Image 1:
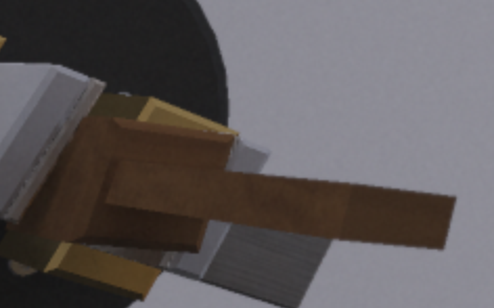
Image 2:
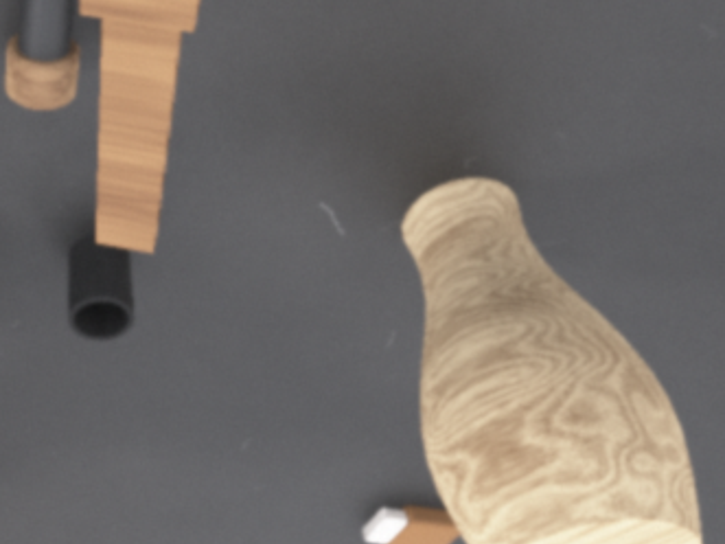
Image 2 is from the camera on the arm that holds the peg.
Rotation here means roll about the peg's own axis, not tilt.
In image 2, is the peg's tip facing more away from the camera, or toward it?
Away
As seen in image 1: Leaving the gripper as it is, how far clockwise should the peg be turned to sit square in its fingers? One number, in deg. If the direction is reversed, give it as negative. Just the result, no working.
13
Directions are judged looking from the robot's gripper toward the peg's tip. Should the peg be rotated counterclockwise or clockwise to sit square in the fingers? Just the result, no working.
Counterclockwise
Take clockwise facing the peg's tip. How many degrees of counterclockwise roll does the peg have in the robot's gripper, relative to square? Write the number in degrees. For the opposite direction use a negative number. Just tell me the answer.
13
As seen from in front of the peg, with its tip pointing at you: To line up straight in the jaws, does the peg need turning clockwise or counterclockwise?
Clockwise
